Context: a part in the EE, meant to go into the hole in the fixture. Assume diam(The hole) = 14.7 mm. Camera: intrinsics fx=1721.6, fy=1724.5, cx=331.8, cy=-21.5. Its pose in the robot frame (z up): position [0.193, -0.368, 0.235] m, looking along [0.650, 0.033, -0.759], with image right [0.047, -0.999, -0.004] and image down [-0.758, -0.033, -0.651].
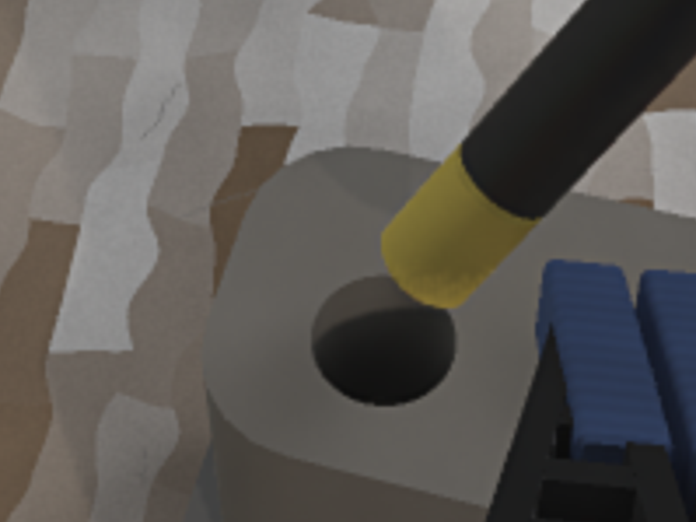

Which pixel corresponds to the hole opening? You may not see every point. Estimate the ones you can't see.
(383, 339)
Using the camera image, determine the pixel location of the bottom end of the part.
(419, 270)
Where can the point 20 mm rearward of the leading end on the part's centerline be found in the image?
(540, 137)
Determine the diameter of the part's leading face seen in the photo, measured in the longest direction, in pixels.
87
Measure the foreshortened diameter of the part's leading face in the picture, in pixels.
49
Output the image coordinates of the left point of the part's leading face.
(383, 251)
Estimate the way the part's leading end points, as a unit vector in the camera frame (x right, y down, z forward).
[-0.53, 0.69, 0.49]
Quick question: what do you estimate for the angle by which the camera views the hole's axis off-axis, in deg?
29
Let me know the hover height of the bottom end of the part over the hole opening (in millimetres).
9.1
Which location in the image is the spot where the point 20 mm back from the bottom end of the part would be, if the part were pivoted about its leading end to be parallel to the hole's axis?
(427, 152)
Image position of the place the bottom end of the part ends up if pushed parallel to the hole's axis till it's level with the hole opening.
(416, 318)
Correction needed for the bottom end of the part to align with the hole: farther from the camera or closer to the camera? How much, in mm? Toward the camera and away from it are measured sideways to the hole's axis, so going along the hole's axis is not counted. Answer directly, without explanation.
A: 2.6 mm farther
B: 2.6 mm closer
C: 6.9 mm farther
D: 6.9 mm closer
B
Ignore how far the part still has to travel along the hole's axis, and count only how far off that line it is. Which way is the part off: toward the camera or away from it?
Away from the camera, 2.6 mm.
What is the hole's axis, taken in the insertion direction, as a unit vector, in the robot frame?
[0.00, 0.00, -1.00]
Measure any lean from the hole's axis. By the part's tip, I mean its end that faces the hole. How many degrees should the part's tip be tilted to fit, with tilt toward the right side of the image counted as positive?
31°
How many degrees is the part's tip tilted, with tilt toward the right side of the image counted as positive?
-31°
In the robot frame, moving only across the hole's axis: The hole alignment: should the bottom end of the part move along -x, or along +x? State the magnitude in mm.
2.5 mm -x
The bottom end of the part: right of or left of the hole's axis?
Right
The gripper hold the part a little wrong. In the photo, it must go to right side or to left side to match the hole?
Left side
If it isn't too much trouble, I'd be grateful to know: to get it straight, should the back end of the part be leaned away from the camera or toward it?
Toward
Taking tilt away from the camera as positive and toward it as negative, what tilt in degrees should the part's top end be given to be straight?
-17°
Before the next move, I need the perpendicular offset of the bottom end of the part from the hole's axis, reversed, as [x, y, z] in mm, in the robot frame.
[-2.5, 3.2, 0.0]
